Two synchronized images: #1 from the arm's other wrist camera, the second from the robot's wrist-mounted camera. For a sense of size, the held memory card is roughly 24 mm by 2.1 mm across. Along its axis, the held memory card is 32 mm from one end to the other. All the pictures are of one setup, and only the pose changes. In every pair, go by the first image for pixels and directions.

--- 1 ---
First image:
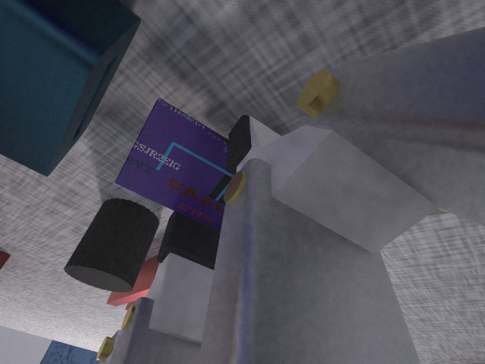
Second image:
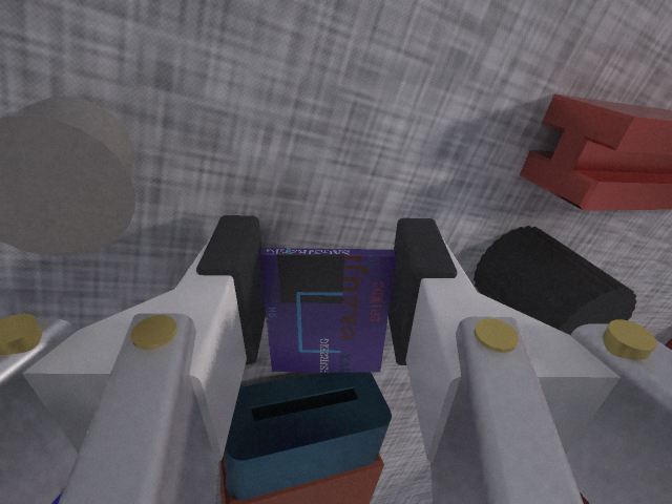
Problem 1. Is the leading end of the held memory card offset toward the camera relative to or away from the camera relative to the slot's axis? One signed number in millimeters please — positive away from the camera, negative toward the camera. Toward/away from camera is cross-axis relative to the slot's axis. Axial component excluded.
2.8
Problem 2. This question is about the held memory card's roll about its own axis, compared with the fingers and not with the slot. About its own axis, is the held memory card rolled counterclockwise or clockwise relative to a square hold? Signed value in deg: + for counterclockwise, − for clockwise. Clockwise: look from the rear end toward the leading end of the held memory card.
0
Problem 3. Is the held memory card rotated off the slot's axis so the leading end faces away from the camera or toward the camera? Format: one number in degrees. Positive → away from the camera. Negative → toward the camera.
6
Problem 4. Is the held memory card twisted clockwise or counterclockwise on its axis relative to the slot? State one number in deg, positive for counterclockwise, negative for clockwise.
-18
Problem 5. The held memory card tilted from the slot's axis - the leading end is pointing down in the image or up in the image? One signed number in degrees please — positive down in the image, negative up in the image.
4
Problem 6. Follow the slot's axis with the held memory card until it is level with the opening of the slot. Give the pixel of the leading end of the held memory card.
(87, 113)
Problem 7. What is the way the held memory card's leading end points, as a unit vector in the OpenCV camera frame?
[-0.83, -0.46, -0.33]

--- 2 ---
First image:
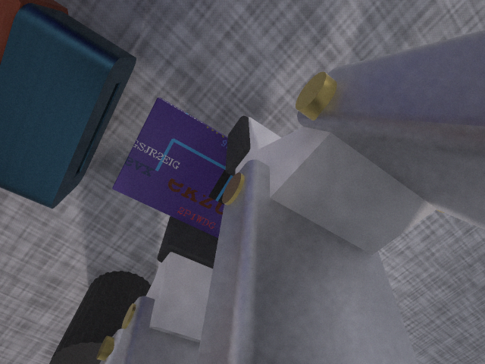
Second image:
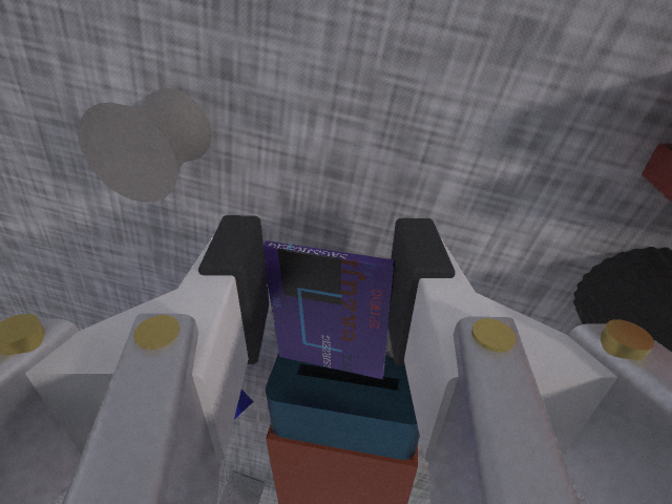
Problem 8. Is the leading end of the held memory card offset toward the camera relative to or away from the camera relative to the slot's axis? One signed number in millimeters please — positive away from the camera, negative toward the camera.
-5.2
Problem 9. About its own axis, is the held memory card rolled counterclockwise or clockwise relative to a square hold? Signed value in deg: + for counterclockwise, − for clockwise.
-15
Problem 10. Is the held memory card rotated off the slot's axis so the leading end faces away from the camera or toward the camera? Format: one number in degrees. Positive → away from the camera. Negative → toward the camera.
2
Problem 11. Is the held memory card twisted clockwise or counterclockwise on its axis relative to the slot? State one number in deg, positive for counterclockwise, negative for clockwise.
-5
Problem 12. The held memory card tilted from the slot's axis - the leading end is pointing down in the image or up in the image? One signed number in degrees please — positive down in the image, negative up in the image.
0
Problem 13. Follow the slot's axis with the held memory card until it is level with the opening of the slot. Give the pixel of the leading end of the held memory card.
(95, 123)
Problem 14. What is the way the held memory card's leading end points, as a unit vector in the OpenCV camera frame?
[-0.85, -0.46, -0.27]

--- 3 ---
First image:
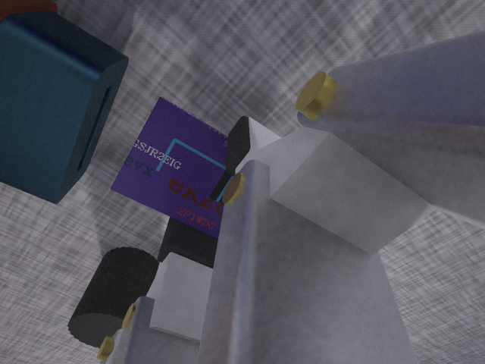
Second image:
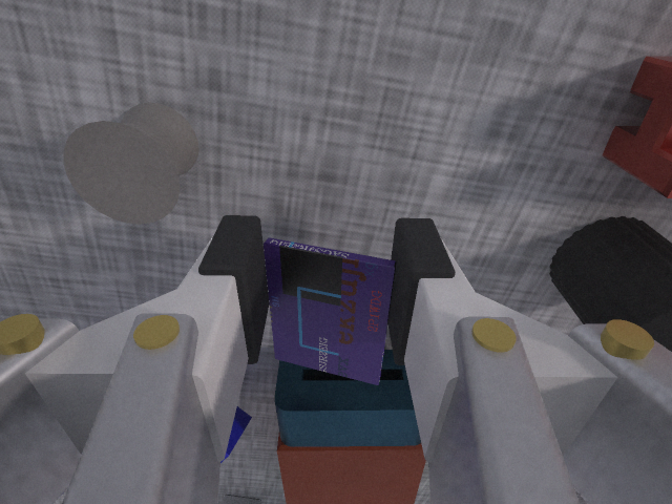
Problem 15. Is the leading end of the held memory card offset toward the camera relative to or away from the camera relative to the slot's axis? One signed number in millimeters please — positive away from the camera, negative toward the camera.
-8.6
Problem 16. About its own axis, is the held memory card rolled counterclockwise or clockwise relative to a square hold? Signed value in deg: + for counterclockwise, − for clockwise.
-17
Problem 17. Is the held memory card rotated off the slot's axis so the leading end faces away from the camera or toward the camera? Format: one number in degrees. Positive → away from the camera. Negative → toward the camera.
-1
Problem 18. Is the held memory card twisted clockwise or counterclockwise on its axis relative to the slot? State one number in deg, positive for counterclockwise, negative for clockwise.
-17
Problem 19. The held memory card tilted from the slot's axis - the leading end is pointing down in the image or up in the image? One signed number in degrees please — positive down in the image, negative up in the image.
-1
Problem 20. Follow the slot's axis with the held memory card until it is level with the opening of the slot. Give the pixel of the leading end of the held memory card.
(89, 120)
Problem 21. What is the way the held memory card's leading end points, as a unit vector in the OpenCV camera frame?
[-0.83, -0.46, -0.33]

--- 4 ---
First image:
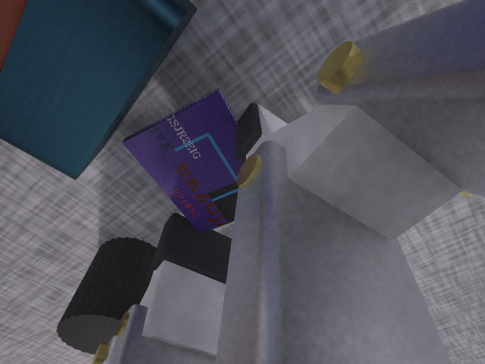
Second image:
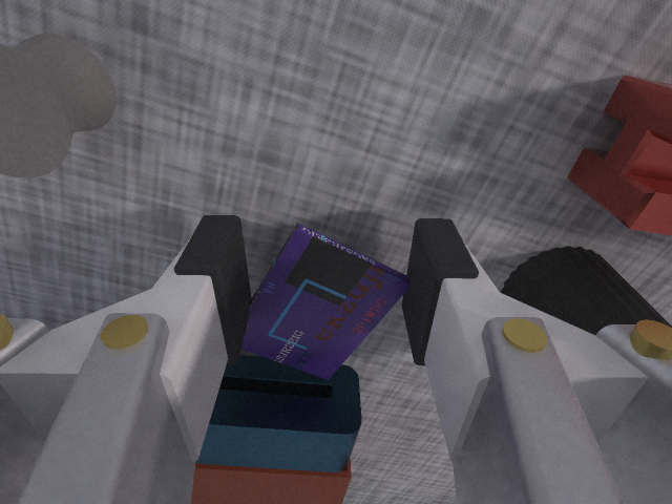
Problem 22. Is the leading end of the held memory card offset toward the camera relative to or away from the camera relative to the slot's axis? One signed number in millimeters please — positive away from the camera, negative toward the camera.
1.7
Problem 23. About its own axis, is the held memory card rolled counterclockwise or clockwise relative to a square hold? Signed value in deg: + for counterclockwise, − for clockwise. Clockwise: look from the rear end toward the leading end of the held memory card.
0
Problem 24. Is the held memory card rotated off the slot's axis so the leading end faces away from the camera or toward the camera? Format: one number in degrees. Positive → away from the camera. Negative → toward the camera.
-10
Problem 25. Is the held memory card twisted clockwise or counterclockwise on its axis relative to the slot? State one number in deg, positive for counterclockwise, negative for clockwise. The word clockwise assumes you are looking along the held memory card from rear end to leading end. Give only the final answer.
0
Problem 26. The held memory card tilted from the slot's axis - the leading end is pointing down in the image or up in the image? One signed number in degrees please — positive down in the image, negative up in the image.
-19
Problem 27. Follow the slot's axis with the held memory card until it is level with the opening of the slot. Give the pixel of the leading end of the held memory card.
(138, 93)
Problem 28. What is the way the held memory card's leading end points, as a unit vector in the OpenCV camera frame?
[-0.45, -0.72, -0.52]

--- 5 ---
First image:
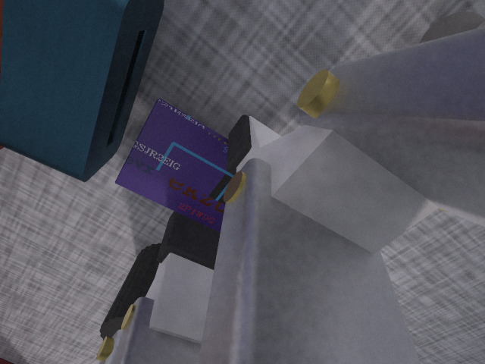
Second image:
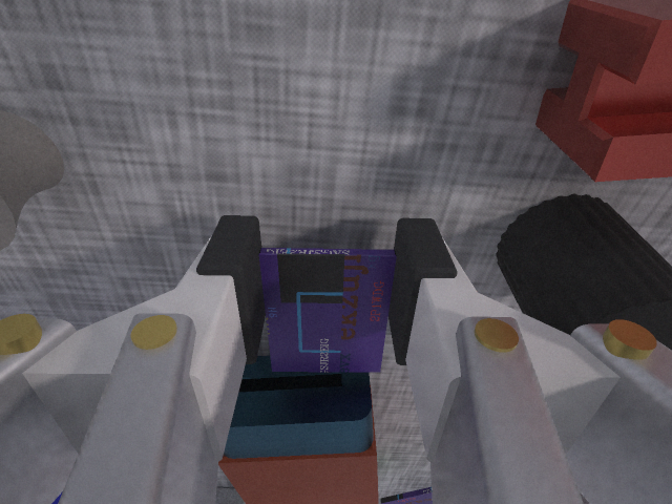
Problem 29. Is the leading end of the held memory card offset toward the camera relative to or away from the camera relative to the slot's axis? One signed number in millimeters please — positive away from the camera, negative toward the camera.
4.4
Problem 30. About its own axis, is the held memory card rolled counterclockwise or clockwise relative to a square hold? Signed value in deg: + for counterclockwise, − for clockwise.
0
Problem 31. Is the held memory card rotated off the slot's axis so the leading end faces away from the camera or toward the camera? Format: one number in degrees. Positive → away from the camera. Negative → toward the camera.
-8
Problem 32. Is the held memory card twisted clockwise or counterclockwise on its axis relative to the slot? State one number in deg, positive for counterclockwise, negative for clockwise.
0
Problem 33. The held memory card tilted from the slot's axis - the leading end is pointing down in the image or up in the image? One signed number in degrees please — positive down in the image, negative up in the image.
-3
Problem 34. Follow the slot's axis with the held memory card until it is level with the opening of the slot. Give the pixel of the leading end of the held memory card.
(112, 132)
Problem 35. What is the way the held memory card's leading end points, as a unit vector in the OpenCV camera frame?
[-0.83, -0.46, -0.33]

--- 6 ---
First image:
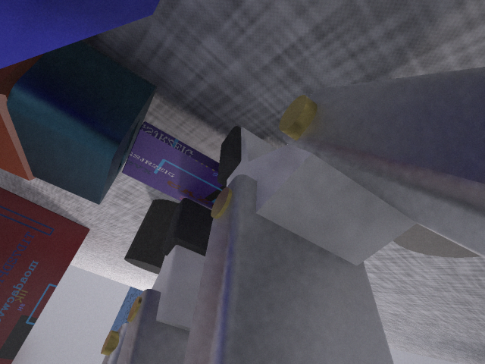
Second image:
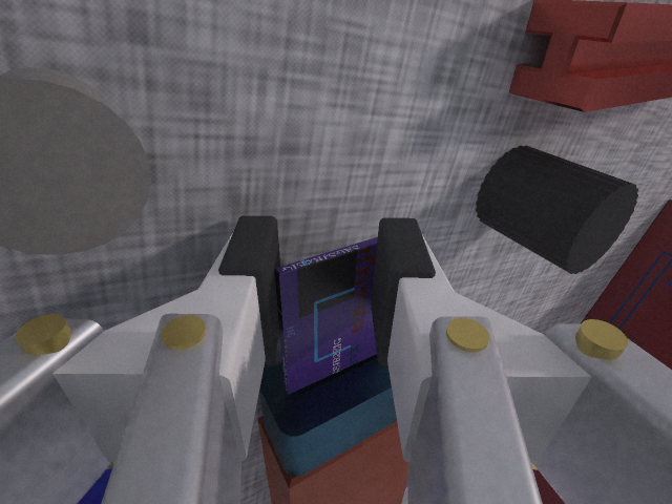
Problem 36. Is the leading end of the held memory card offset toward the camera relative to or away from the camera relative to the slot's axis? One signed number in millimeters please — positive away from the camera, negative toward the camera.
-2.5
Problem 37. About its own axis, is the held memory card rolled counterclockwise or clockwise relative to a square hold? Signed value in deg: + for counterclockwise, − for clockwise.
29
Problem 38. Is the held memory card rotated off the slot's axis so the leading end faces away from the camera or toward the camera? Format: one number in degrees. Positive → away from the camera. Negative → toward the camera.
0
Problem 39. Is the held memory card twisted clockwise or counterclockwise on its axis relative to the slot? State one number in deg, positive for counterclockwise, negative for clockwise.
0
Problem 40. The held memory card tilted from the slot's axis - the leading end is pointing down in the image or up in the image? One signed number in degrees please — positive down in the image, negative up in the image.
0
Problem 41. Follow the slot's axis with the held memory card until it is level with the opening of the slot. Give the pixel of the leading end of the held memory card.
(126, 148)
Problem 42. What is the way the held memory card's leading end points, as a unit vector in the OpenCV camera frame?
[-0.83, -0.46, -0.33]
